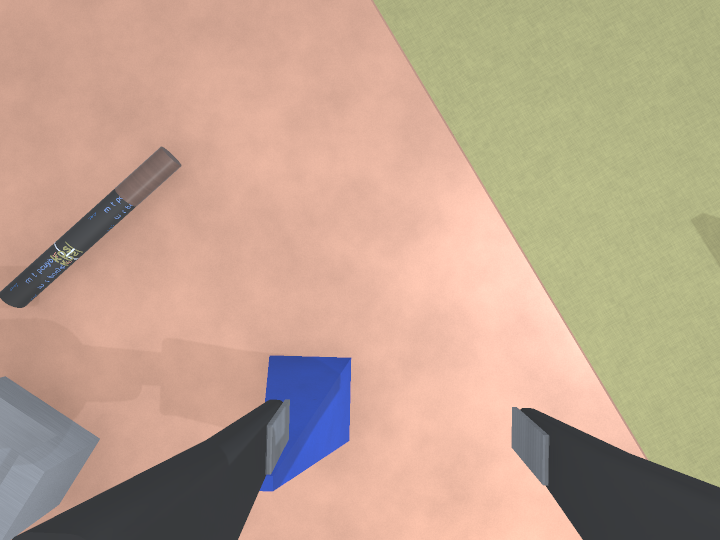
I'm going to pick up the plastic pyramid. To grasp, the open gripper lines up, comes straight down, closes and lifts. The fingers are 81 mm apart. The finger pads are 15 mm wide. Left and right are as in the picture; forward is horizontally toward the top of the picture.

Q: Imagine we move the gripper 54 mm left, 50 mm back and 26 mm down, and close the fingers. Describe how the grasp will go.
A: The fingers miss it, and close on air.

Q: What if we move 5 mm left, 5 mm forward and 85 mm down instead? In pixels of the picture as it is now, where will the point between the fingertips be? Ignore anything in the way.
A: (379, 359)

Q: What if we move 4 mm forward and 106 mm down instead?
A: (386, 354)

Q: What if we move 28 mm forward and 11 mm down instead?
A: (397, 340)

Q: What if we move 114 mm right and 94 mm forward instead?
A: (712, 164)
